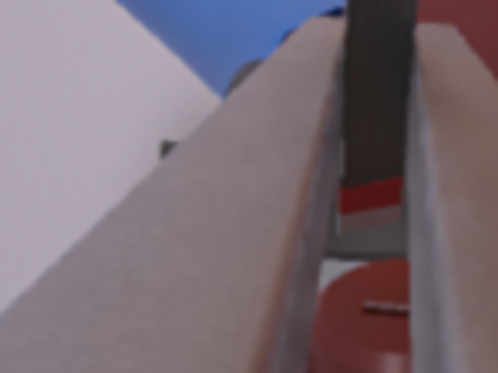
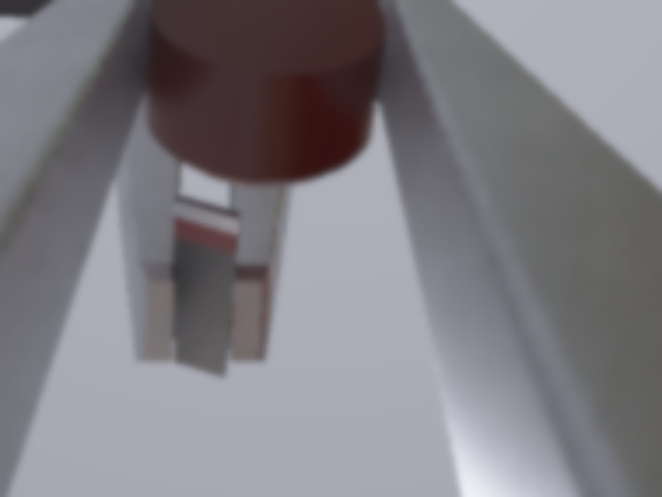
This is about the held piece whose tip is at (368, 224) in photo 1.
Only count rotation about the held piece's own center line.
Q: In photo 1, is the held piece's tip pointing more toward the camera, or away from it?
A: away
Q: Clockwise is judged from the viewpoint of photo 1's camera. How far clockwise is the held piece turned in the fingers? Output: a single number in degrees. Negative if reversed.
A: -17
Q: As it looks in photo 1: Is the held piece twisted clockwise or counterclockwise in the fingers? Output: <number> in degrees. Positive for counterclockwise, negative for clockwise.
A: 17
